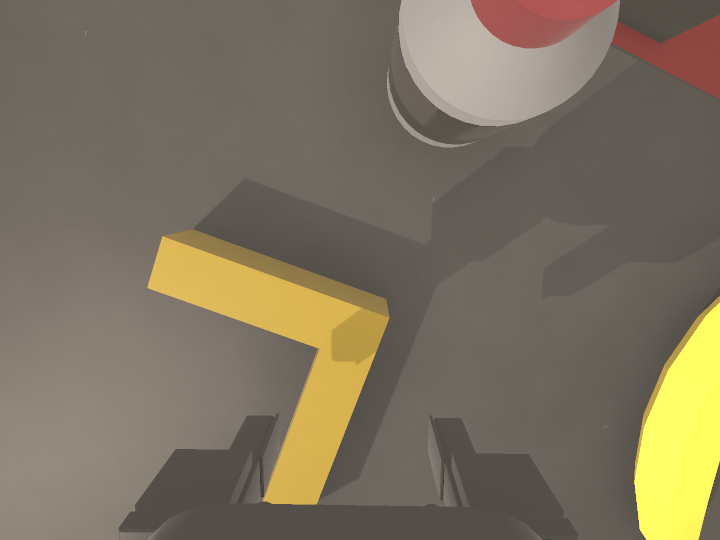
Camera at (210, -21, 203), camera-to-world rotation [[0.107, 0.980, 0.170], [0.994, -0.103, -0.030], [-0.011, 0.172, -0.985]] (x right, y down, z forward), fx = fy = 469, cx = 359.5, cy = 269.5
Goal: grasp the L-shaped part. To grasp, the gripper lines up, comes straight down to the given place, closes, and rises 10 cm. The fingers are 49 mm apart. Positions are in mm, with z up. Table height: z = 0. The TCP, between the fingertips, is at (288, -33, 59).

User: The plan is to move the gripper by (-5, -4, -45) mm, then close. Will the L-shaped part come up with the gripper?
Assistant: Yes

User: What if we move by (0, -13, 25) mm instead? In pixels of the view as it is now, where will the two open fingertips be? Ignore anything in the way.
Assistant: (216, 481) and (393, 484)

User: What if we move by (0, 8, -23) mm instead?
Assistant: (312, 397) and (441, 399)

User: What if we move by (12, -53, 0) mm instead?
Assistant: (128, 478) and (273, 480)

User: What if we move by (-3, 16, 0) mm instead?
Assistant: (326, 416) and (476, 418)

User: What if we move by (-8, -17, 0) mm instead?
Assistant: (224, 413) and (373, 415)
